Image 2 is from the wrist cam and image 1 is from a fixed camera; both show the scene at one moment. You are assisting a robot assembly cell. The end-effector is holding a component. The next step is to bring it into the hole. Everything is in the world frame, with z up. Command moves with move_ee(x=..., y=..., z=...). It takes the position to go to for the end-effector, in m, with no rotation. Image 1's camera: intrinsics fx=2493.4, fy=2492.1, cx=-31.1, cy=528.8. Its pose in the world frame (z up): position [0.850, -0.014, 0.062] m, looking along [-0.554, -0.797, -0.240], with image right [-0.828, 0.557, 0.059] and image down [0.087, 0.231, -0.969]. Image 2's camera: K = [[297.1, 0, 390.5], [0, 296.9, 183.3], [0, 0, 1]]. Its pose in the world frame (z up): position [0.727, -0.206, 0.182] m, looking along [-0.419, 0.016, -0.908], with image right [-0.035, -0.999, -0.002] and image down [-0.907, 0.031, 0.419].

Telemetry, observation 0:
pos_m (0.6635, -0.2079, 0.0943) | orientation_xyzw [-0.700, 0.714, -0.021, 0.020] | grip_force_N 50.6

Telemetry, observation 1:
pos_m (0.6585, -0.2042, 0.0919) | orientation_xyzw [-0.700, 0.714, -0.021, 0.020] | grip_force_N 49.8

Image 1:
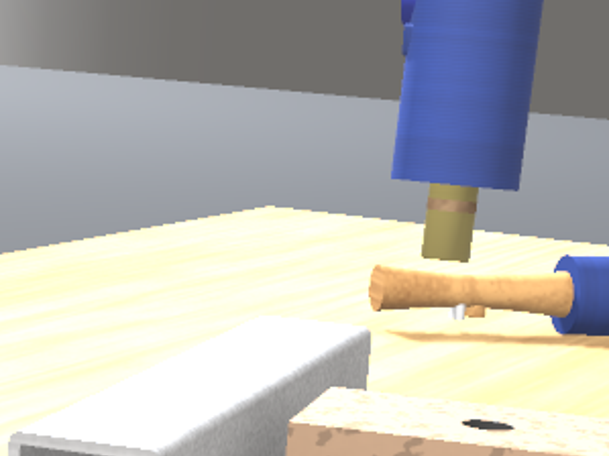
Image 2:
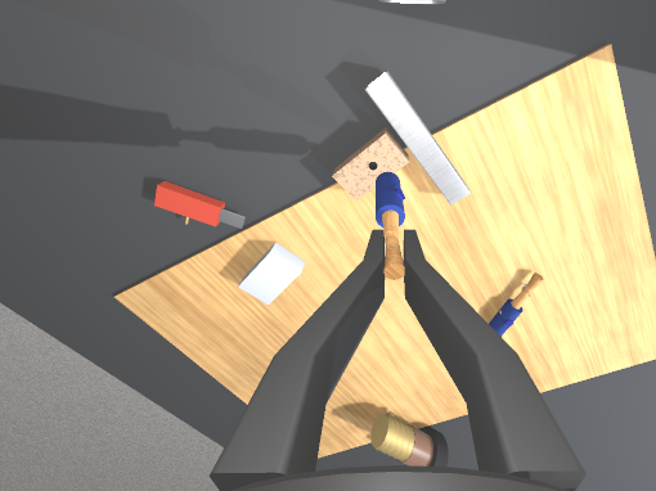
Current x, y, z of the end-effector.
(0.6585, -0.2042, 0.0919)
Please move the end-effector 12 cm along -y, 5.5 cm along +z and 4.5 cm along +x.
move_ee(x=0.7035, y=-0.3242, z=0.1469)
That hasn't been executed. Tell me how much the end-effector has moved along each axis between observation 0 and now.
(-0.0050, 0.0037, -0.0024)
